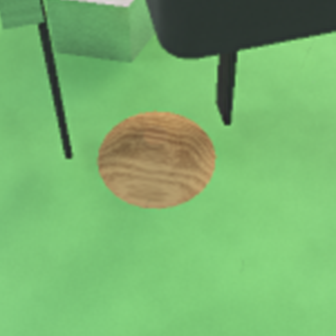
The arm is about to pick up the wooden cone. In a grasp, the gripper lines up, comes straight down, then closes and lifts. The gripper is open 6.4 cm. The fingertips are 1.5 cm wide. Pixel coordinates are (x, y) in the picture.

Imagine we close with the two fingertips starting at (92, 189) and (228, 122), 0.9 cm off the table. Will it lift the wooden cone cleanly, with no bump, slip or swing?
No
